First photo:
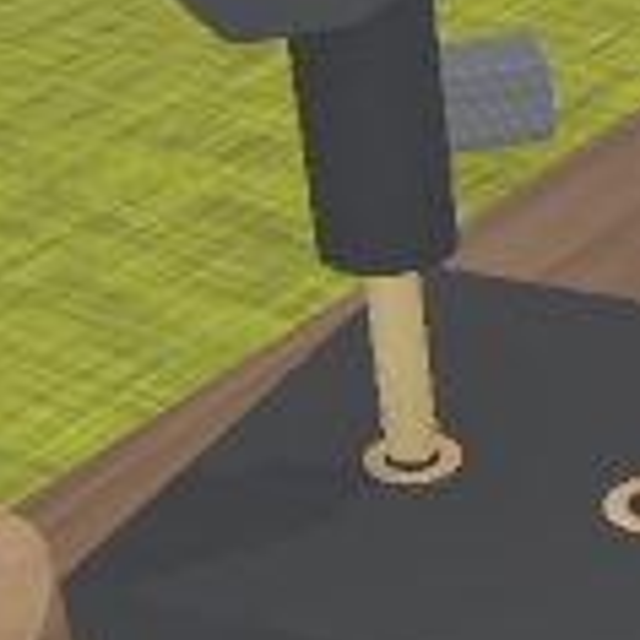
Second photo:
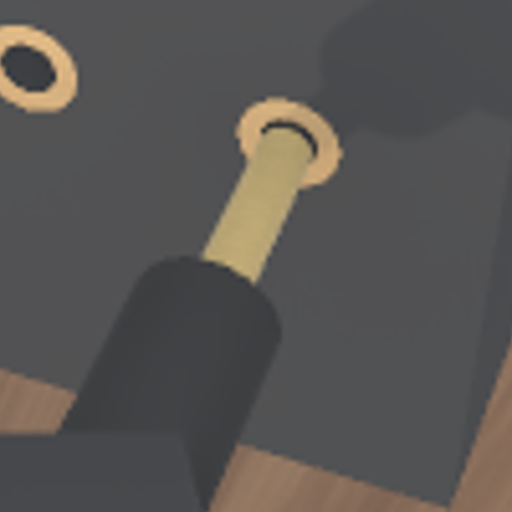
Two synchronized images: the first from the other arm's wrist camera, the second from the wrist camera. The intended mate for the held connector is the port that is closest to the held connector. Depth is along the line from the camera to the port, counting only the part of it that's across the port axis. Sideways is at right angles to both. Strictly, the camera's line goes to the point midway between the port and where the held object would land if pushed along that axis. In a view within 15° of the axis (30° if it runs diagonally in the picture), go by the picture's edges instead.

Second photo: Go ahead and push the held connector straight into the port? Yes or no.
Yes. It's lined up and straight, so push it straight in.
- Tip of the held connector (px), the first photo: [413, 455]
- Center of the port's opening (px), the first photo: [413, 457]
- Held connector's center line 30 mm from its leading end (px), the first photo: [369, 91]
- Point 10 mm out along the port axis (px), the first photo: [404, 346]
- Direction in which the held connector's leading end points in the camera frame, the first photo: [0.01, 0.85, 0.52]
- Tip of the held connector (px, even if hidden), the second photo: [288, 145]
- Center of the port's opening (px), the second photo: [289, 143]
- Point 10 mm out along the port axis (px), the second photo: [240, 233]
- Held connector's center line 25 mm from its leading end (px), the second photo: [168, 395]
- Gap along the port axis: 0.2 mm
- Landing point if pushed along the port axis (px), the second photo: [289, 143]
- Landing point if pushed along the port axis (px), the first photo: [413, 457]
